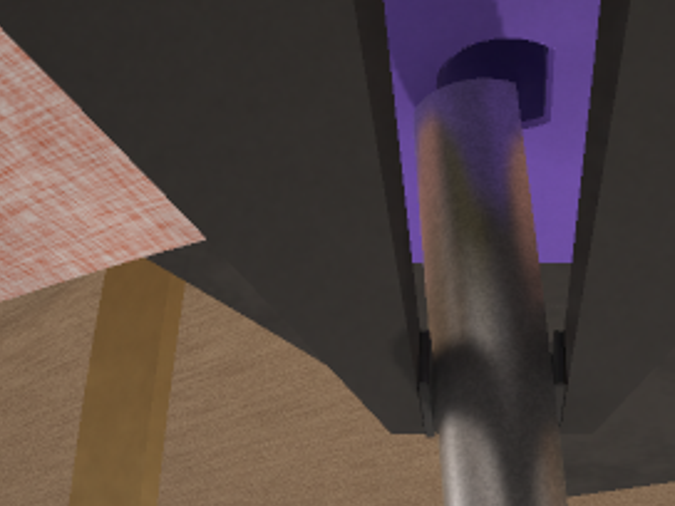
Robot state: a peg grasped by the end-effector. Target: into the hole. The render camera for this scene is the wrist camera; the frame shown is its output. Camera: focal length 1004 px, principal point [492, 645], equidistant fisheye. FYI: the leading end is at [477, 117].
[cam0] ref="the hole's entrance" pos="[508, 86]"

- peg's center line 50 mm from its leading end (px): [511, 435]
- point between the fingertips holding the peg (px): [492, 412]
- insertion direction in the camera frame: [0.01, -0.98, 0.17]
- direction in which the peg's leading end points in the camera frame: [-0.09, -0.99, 0.10]
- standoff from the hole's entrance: 3.2 mm
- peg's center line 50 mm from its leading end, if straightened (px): [470, 427]
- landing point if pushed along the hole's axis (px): [477, 101]

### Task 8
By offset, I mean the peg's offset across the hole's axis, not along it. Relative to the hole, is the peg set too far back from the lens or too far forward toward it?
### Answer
Too far back from the lens, 3.5 mm.

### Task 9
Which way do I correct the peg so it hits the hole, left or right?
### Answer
right

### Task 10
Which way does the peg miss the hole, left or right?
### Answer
left

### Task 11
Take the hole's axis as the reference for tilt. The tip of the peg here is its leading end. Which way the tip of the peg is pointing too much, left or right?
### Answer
It points too much to the left.

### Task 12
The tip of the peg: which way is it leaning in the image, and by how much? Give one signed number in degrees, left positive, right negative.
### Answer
6°

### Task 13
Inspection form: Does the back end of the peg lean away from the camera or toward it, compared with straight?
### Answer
The back end leans 4° away from the camera.
